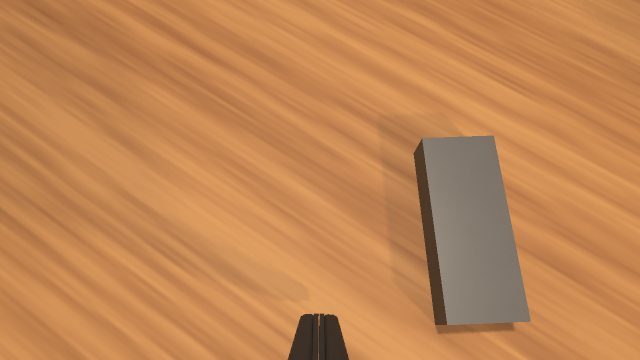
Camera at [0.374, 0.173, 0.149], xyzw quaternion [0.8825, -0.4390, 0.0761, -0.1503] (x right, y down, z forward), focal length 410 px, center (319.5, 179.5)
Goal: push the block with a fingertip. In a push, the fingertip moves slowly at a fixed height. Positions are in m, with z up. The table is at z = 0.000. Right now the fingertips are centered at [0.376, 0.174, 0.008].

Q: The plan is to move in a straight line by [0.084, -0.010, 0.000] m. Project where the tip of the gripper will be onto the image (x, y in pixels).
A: [475, 146]

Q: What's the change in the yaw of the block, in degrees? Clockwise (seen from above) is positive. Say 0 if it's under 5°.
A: 32
